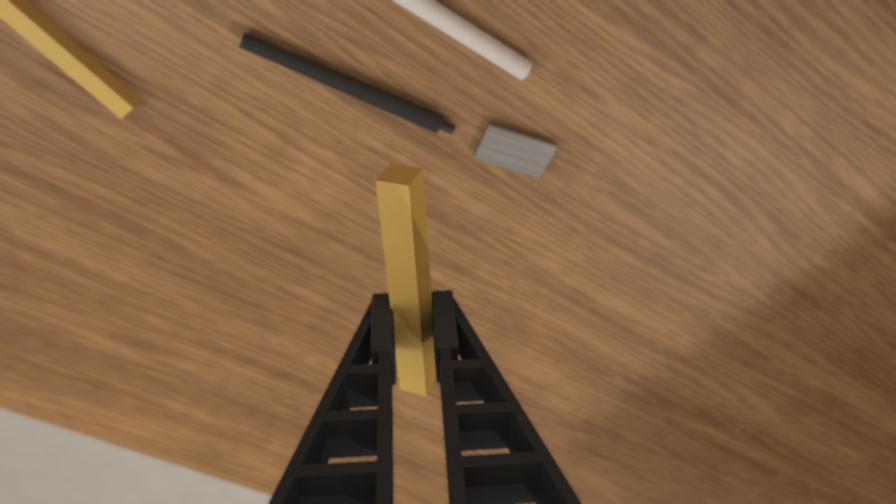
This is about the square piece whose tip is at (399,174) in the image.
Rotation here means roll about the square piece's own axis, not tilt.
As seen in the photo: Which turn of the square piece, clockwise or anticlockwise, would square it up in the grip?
Anticlockwise

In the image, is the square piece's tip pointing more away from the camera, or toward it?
Toward

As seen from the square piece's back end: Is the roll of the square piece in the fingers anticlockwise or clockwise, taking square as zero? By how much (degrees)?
Anticlockwise, 24.9°
